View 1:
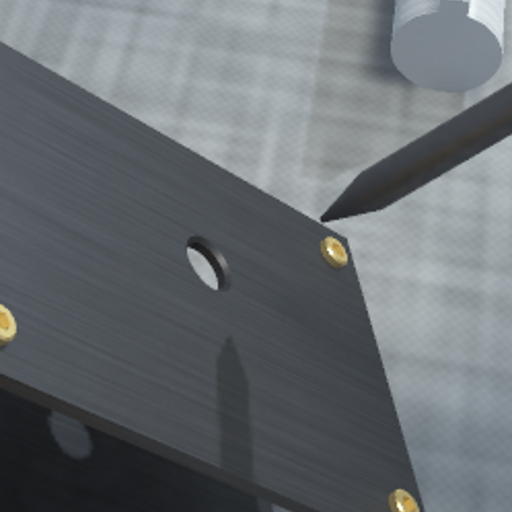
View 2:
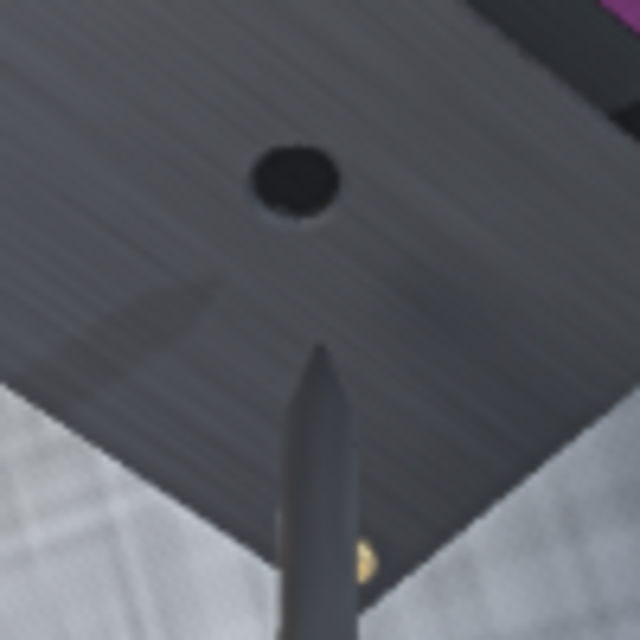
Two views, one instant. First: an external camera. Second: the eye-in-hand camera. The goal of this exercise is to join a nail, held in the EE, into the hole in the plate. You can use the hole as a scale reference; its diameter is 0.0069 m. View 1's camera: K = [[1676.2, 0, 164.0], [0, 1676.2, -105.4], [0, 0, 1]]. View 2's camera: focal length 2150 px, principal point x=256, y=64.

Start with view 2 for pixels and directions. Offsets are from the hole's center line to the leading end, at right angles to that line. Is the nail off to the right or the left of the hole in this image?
The right

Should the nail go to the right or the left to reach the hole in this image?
The left

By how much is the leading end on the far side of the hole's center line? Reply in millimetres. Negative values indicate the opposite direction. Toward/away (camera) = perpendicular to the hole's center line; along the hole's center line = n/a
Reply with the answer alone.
4

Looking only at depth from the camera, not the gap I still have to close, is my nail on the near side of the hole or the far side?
It's on the far side.

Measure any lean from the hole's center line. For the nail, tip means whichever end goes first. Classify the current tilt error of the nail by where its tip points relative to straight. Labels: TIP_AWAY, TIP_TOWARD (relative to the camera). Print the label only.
TIP_TOWARD

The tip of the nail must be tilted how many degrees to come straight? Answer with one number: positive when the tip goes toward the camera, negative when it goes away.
-5°
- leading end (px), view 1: x=321, y=220
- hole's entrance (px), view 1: x=209, y=263
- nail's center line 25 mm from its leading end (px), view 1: x=486, y=123
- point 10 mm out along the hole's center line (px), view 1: x=265, y=221
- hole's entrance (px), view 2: x=296, y=187
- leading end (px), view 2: x=319, y=347
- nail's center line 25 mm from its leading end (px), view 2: x=318, y=611
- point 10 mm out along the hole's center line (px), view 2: x=295, y=259
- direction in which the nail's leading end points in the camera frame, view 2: [0.03, -0.57, 0.82]
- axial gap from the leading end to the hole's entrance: 16 mm
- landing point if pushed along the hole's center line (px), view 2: x=320, y=229
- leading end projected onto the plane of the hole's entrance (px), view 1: x=233, y=285
